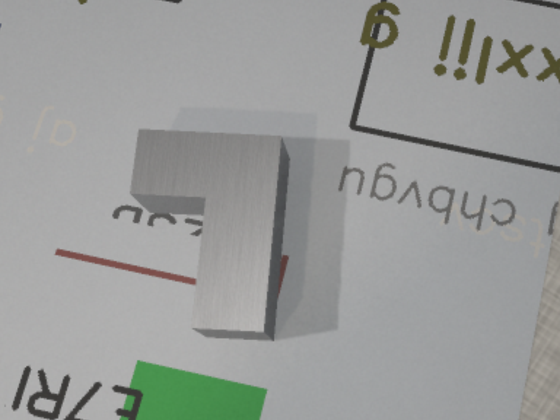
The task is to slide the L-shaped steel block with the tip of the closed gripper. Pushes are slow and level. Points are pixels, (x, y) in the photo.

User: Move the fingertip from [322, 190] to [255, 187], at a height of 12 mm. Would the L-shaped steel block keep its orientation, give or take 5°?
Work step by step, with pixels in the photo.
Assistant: In the photo, it goes mostly left.
The center of mass is at [226, 220].
The push's line passes above the center of mass.
Pushing left, above the center of mass, turns it counterclockwise.
Answer: No
